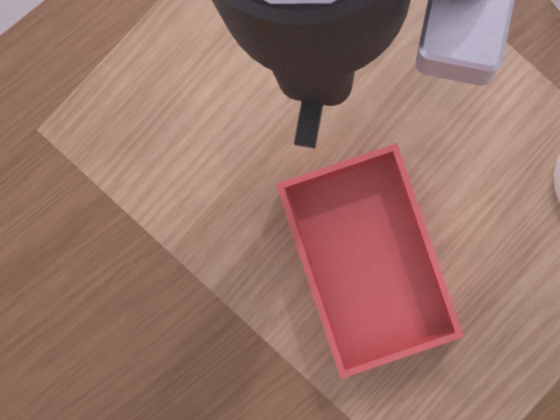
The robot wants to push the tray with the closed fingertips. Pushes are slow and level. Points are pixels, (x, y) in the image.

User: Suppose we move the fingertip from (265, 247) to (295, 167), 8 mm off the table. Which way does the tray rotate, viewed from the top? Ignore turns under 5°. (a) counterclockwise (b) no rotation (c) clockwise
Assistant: c
